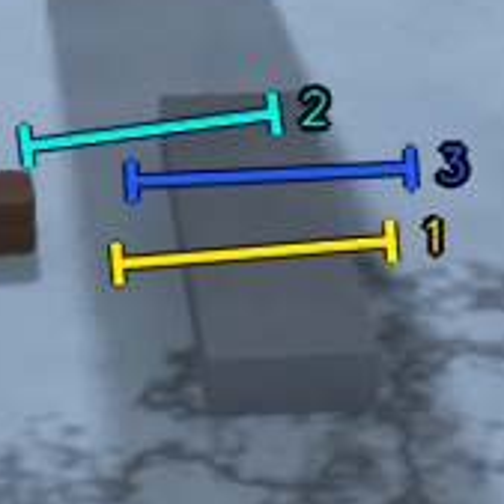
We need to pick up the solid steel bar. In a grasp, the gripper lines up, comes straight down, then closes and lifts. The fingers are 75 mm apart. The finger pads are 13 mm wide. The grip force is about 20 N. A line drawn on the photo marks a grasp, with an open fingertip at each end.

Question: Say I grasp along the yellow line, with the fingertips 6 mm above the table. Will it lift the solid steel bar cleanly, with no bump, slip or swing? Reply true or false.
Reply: true
